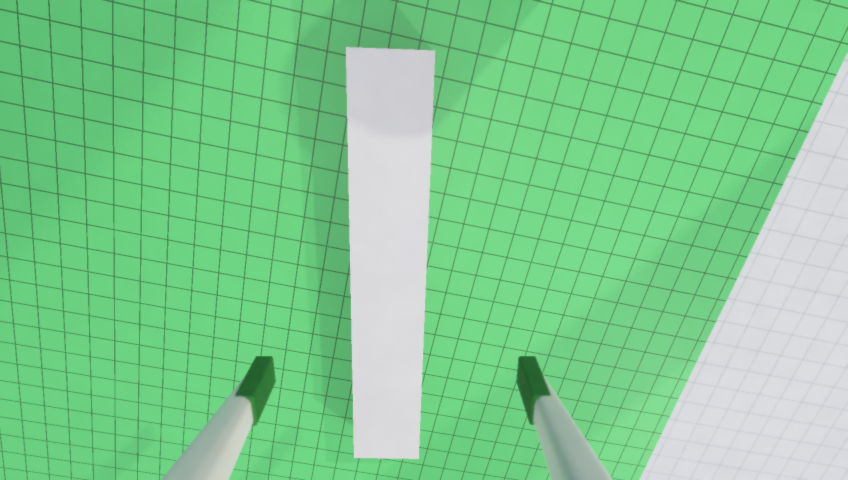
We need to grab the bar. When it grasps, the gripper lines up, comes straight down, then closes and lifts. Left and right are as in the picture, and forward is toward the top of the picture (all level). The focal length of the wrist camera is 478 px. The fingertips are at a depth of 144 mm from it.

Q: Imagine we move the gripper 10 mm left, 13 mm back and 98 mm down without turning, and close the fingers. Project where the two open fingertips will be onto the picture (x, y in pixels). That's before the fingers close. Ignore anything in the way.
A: (311, 273) and (457, 273)

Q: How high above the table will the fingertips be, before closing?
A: 9 mm

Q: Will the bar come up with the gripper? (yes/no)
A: yes
